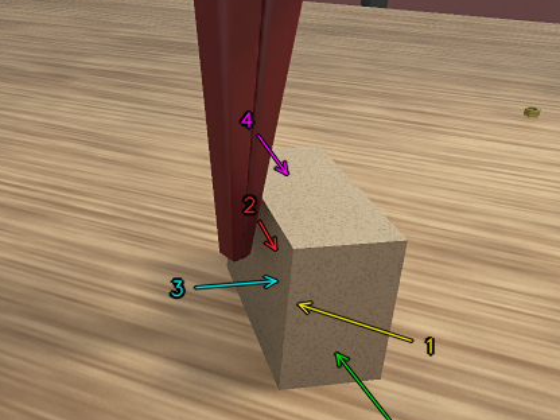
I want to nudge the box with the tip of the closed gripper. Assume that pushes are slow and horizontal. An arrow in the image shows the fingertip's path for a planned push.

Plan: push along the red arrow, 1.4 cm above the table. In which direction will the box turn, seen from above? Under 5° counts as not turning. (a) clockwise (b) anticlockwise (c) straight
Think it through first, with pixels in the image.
The push goes from (259, 221) to (275, 249).
In the image, it goes mostly down.
The center of mass is at (301, 256). Projected to the push's height, it's at (297, 288).
The push's line passes through the center of mass.
Pushing down, through the center of mass, slides it with almost no turn.
Answer: c
